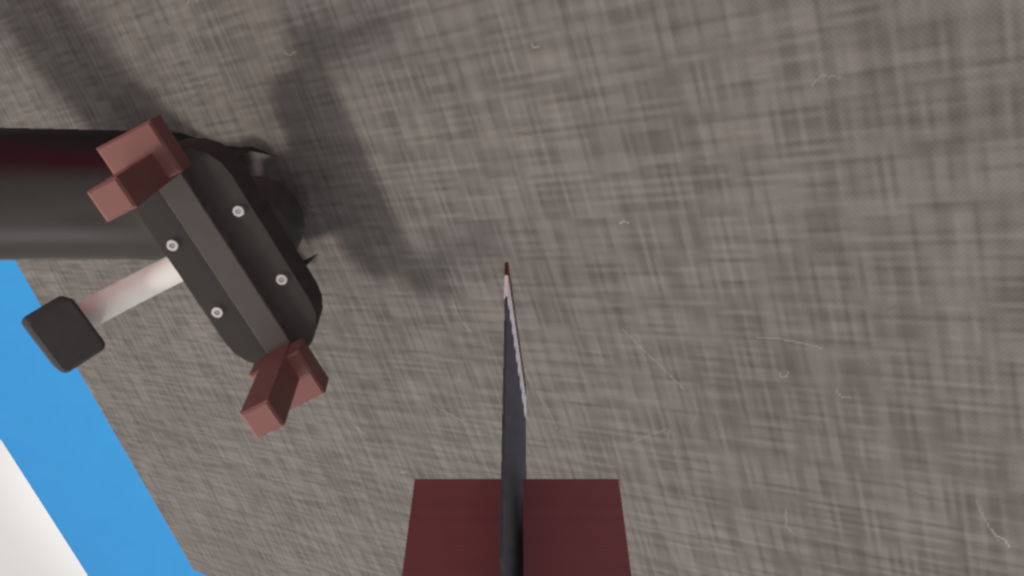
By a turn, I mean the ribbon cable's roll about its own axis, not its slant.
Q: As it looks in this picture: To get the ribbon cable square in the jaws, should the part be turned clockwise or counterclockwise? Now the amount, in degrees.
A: 6.7° clockwise
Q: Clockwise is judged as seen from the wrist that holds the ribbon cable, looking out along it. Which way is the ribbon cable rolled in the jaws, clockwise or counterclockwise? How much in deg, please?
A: 6.7° counterclockwise
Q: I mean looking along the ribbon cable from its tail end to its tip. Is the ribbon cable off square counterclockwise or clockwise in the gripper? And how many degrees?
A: 6.7° counterclockwise
